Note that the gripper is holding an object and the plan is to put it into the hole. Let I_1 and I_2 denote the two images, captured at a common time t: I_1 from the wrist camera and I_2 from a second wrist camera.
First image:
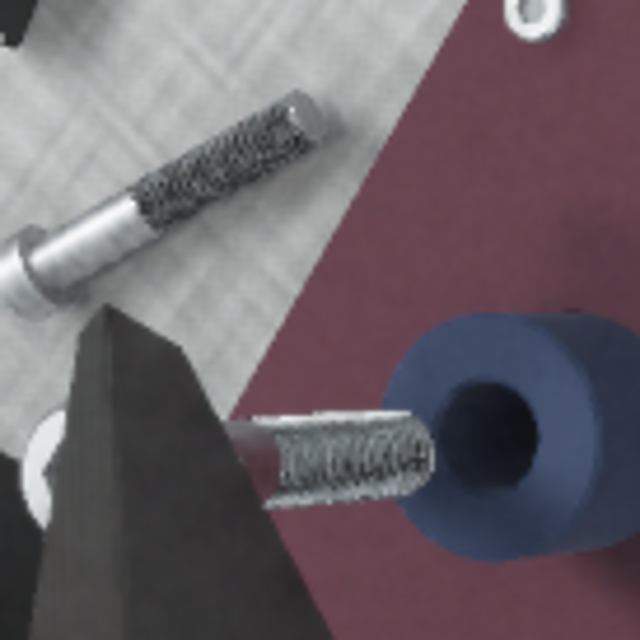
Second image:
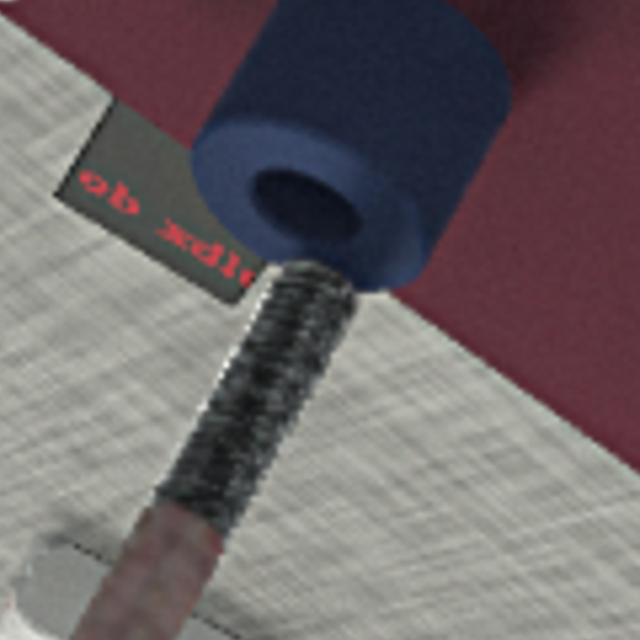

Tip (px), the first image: [398, 453]
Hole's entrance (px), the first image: [486, 437]
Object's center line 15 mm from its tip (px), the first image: [286, 461]
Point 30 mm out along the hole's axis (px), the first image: [254, 452]
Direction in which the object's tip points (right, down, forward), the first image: [0.59, 0.02, 0.81]
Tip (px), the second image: [321, 286]
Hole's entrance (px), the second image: [305, 210]
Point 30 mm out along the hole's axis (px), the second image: [91, 584]
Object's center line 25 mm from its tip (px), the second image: [149, 592]
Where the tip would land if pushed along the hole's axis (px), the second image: [329, 270]
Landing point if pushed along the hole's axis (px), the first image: [408, 453]
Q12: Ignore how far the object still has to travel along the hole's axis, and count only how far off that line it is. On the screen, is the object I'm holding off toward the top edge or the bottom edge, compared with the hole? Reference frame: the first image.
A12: bottom
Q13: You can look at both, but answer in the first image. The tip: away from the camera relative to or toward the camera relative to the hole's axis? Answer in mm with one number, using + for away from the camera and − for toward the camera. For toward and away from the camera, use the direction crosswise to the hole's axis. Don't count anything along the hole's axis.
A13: 6.0
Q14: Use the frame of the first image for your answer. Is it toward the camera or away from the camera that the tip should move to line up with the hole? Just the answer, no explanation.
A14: Toward
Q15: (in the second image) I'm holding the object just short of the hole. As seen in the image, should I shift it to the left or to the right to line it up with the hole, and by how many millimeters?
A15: To the left, 3.3 mm
